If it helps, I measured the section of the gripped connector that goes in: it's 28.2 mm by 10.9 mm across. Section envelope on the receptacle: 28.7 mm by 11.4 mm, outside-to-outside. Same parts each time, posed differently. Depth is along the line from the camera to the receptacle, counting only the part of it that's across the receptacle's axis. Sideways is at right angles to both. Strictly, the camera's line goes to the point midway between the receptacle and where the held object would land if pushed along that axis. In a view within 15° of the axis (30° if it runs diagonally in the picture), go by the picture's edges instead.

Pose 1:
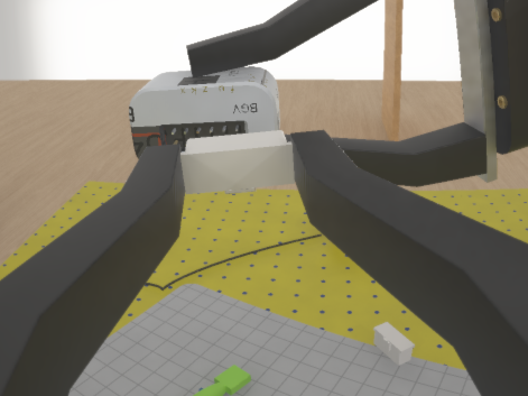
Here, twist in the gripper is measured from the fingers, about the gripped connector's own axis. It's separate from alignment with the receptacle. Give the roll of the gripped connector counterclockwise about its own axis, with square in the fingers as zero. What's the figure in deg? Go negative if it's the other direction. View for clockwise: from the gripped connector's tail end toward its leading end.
0
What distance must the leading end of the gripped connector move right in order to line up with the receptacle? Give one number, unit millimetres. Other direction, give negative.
-11
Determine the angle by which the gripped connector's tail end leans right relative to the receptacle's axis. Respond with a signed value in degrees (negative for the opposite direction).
7
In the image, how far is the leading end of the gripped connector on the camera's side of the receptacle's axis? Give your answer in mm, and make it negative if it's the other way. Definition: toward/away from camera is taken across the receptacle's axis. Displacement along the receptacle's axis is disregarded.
5
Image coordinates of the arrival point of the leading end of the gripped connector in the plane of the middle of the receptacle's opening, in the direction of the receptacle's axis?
(240,136)

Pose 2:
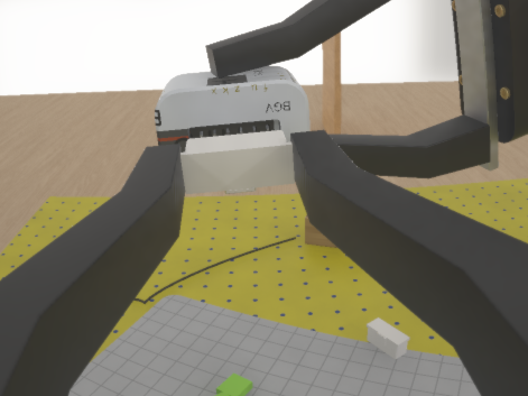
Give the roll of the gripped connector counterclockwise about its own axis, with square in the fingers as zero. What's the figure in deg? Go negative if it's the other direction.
0
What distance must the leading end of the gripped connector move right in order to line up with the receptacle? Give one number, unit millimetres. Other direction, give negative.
0
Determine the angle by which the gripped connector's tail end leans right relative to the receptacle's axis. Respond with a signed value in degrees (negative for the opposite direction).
0
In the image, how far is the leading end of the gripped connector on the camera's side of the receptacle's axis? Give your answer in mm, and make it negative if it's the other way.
0
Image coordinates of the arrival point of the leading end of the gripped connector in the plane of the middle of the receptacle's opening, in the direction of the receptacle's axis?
(235,140)

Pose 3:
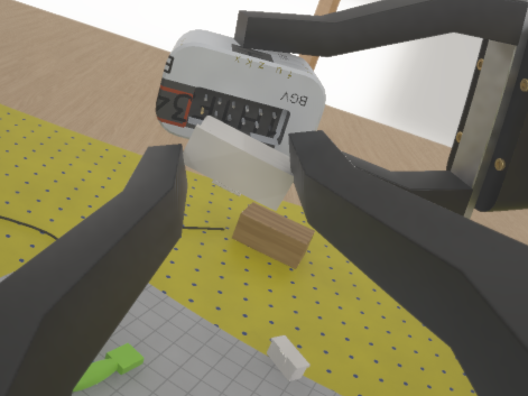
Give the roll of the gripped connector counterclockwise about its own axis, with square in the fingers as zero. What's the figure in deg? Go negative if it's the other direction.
-32
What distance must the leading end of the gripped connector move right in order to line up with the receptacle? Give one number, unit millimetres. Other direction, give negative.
0
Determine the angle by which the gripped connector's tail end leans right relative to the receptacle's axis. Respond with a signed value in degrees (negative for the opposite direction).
-8
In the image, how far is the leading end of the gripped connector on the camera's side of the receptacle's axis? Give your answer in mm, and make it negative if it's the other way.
-10
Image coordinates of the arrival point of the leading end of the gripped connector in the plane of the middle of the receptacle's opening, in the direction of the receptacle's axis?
(242,149)

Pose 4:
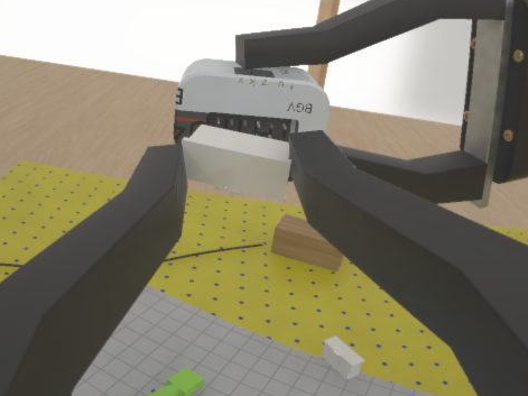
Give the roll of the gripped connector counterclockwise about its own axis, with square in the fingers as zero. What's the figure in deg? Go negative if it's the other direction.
-13
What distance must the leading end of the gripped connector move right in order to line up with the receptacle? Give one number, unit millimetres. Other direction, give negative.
3
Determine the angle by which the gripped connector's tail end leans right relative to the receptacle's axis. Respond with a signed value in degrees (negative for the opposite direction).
-16
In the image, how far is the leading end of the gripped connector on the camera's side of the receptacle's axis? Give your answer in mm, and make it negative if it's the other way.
-1
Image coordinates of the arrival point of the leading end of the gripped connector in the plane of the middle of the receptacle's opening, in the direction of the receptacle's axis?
(242,139)

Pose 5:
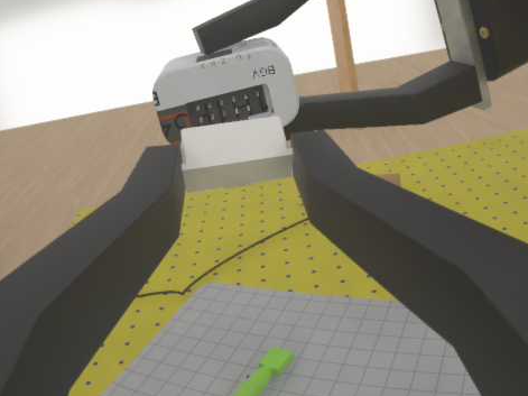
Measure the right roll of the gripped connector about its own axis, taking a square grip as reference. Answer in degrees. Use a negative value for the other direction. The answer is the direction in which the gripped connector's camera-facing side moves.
1
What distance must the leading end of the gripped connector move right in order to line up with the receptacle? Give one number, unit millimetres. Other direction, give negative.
0
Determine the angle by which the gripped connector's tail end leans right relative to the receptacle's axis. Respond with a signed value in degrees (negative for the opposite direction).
5
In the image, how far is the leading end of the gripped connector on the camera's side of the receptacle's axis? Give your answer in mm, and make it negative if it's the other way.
0
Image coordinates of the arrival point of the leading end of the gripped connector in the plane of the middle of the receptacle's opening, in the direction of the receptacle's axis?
(229,109)
